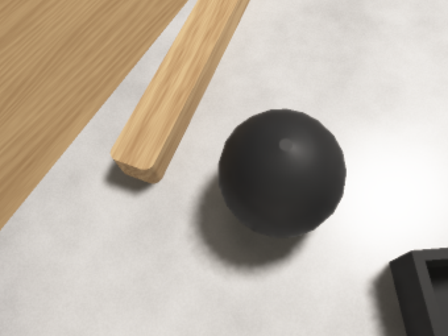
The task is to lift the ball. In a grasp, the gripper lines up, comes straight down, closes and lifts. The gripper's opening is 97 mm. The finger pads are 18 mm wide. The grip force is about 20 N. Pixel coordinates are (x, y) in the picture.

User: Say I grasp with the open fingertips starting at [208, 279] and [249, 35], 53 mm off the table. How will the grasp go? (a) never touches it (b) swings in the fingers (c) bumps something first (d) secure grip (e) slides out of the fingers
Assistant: a
